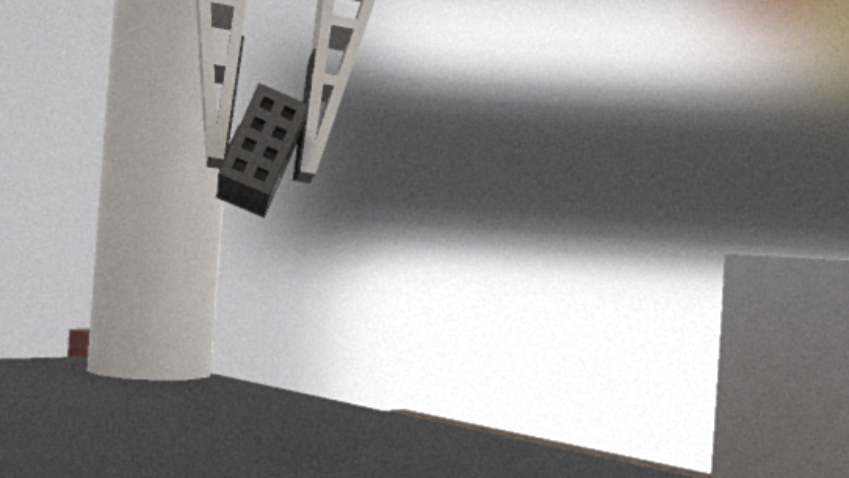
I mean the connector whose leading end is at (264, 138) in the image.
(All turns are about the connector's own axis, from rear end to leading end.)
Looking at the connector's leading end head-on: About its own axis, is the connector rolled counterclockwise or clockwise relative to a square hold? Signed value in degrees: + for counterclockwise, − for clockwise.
-15
